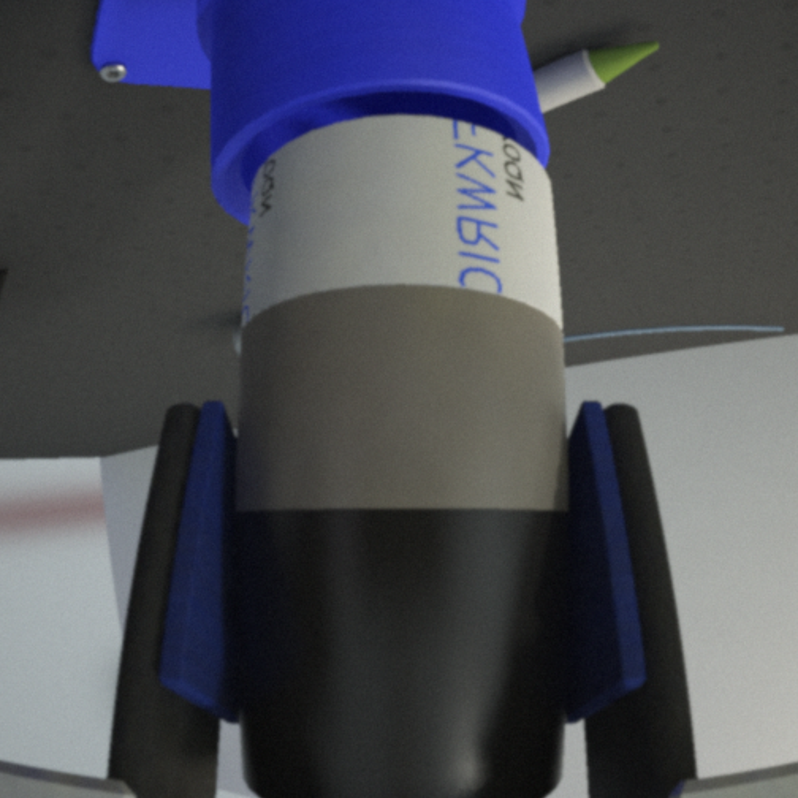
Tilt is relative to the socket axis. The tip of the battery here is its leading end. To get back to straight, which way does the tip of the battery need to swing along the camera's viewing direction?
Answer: Toward the camera

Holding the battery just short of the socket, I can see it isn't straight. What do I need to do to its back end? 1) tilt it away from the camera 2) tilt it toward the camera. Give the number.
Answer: 1

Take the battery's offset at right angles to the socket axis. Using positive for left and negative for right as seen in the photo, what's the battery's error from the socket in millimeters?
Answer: -2.0 mm

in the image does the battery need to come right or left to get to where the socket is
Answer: left

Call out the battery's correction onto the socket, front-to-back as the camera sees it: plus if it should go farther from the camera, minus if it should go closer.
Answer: +4.4 mm

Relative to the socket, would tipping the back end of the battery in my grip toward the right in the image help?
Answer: Yes

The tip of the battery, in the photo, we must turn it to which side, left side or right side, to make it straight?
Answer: left
